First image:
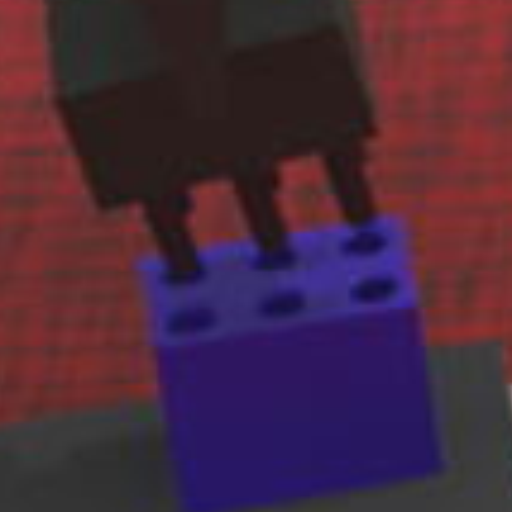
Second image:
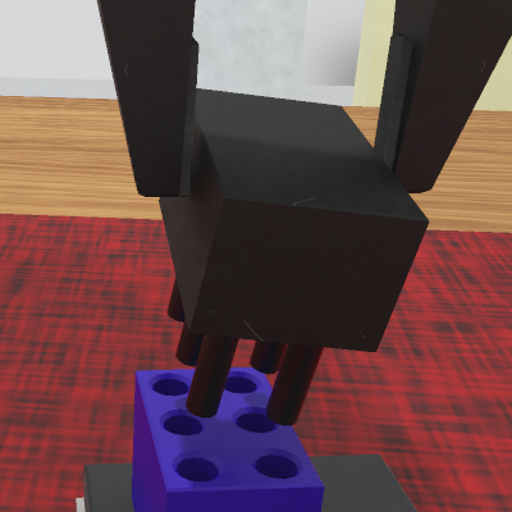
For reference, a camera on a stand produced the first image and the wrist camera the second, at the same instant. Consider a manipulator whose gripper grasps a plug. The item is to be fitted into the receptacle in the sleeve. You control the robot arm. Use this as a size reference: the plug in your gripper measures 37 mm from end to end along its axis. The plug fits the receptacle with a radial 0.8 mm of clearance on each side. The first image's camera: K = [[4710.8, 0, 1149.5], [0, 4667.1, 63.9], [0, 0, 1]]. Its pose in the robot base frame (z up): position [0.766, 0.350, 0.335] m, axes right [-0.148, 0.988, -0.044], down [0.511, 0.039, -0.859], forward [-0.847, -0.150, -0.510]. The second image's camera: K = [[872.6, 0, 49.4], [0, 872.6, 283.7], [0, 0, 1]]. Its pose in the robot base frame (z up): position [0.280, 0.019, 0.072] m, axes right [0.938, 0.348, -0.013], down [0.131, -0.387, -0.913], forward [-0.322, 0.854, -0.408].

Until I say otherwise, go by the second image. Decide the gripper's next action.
Swing the plug's rear end 10 degrees left and 7 degrees away from the camera, pivoting on its bottom. Then slide it straight in.
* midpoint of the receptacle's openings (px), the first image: (277,279)
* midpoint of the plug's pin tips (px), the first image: (269,212)
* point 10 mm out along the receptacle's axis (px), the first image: (267,216)
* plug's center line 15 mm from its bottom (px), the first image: (237,129)
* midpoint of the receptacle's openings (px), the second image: (219,420)
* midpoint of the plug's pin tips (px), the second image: (227,361)
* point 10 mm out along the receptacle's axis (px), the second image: (223,367)
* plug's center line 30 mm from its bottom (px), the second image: (277,192)
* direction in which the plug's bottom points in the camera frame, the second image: [-0.12, 0.84, 0.53]
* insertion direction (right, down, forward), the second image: [0.01, 0.91, 0.41]
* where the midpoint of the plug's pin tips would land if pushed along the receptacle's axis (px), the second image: (222,419)
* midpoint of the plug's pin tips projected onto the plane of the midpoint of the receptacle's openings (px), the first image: (280,280)

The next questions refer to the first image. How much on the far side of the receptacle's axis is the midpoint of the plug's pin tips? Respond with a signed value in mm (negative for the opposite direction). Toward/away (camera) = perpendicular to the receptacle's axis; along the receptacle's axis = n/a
-0.6
